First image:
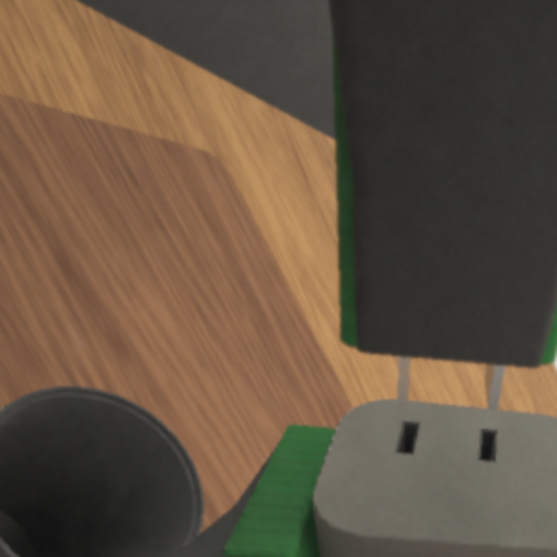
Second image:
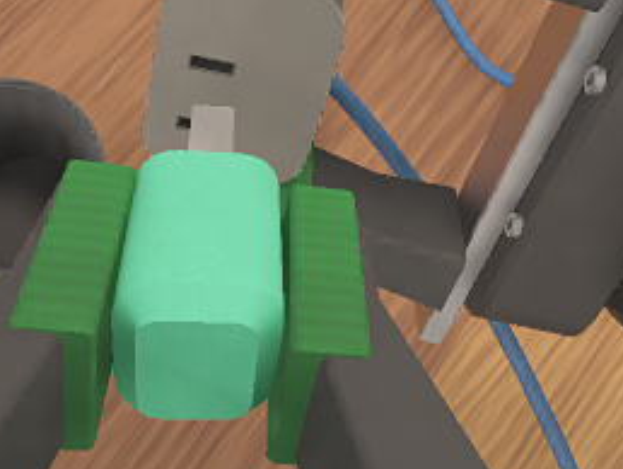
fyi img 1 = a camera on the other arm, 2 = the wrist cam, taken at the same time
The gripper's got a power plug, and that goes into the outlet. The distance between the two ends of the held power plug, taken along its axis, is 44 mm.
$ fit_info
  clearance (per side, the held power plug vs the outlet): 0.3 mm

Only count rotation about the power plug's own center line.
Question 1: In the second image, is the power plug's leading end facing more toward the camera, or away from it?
Away
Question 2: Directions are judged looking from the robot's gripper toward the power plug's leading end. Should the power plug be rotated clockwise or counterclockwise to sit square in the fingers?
Clockwise
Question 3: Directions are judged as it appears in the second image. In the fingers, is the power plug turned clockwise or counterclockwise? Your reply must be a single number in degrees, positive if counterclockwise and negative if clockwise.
+3
